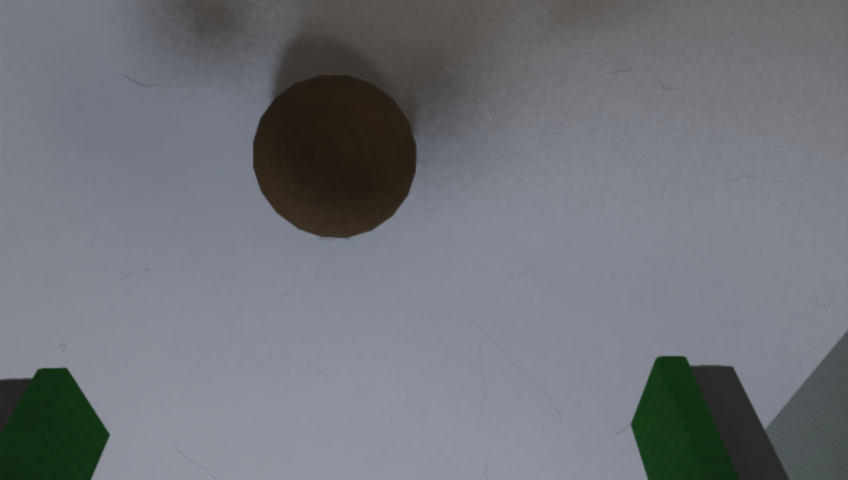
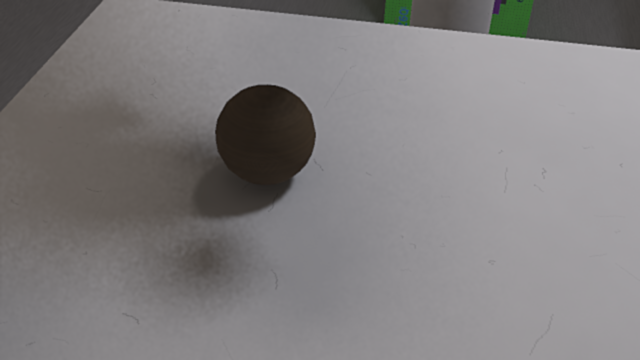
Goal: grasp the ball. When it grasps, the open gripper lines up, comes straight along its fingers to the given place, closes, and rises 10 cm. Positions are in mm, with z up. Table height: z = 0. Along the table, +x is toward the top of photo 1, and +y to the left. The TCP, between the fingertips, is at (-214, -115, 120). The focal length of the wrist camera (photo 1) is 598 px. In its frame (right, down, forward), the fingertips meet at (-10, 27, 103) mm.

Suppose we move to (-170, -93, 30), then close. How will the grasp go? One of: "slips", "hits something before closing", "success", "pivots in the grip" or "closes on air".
success

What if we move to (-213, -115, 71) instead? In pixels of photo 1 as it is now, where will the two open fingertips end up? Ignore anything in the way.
(196, 330) and (571, 322)

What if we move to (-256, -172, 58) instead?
(421, 467) and (756, 461)

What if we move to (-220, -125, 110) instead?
(174, 414) and (674, 404)

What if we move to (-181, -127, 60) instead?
(253, 202) and (608, 196)
